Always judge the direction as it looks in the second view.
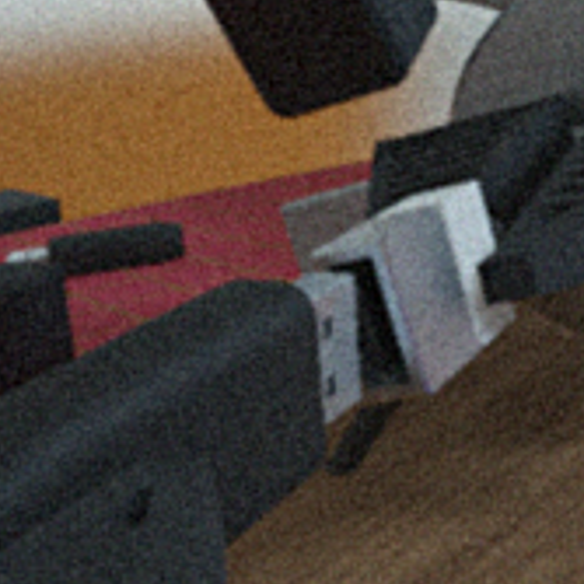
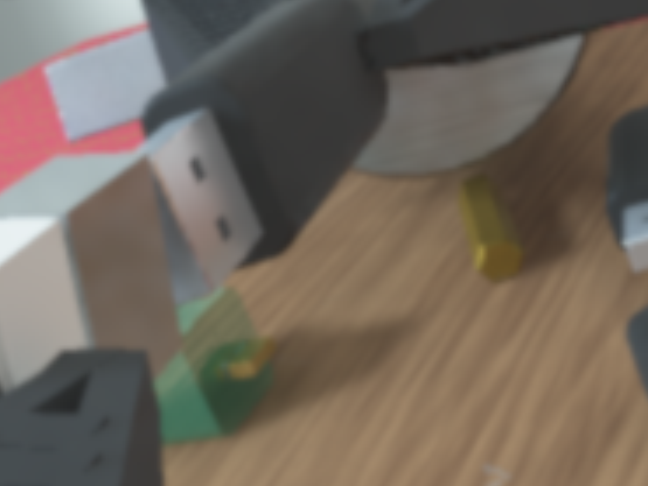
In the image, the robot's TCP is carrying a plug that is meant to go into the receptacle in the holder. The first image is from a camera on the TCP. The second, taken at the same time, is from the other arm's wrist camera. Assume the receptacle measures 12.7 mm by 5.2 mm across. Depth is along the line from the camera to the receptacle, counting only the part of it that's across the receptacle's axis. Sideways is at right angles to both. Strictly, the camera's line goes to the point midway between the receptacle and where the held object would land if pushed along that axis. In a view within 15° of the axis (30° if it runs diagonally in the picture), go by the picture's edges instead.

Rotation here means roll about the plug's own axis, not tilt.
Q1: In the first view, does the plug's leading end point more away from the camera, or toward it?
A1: Away

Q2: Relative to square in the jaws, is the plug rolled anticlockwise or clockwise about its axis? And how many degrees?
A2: Anticlockwise, 4 degrees

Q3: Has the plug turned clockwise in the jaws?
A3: No
